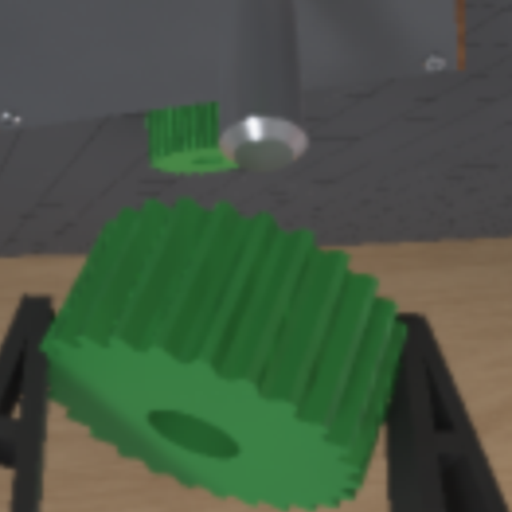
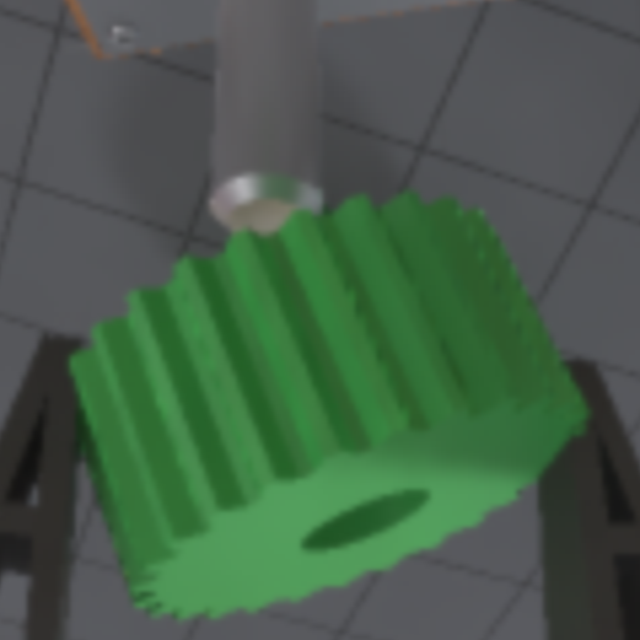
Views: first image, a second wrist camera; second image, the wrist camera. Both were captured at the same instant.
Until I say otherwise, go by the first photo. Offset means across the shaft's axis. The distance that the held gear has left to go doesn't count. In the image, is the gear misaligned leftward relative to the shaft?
Yes

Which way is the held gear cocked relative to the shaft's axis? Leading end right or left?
Right

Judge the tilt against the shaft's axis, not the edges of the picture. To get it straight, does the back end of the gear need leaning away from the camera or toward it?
Away from the camera

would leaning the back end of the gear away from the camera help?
yes

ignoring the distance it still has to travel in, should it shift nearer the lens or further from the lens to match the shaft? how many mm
nearer the lens, 8.8 mm

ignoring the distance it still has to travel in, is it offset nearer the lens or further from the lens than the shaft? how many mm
further from the lens, 8.8 mm
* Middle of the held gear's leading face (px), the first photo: (248, 303)
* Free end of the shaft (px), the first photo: (263, 155)
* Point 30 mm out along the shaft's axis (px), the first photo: (270, 347)
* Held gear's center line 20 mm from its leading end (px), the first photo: (197, 424)
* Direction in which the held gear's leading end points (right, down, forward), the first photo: [0.37, -0.73, 0.58]
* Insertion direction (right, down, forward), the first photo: [0.01, -0.83, 0.56]
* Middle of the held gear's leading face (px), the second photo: (285, 329)
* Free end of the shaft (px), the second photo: (266, 220)
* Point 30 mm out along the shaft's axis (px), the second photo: (263, 461)
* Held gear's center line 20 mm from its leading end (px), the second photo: (360, 506)
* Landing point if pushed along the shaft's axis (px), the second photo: (285, 174)
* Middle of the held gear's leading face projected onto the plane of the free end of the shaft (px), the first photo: (245, 188)

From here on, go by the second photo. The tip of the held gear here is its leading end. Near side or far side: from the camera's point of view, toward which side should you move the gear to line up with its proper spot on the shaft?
Far side

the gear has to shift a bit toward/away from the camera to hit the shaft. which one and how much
away, 8.9 mm

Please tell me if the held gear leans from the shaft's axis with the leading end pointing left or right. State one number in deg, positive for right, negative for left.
-21
